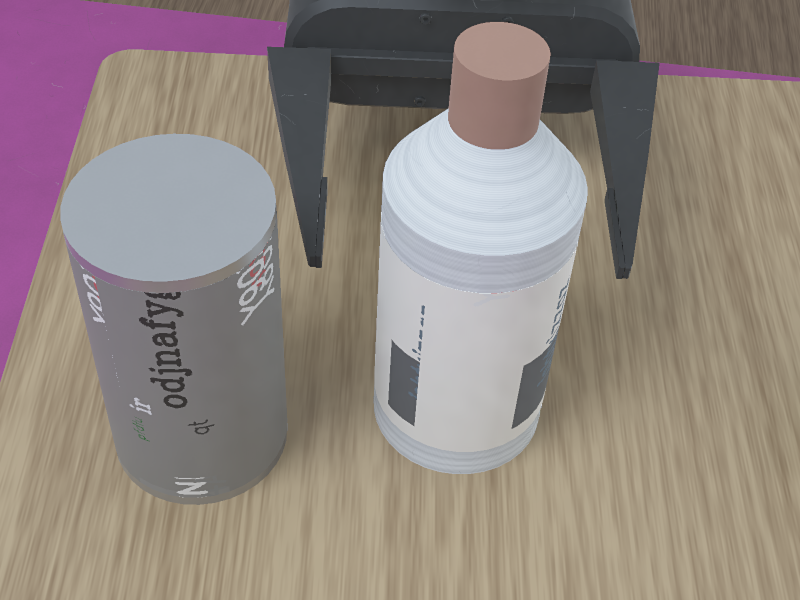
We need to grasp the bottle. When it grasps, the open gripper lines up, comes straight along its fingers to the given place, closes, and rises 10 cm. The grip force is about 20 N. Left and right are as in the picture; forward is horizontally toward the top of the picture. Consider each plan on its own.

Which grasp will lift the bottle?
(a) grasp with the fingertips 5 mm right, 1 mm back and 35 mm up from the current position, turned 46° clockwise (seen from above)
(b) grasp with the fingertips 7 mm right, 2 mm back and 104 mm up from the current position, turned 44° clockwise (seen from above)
(a)

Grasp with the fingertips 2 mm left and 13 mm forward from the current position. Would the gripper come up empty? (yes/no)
yes

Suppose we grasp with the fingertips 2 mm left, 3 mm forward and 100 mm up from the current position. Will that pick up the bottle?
No

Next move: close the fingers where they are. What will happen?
It's held firmly, and lifts cleanly.

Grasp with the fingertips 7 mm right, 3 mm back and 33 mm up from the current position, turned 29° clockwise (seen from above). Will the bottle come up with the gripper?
Yes
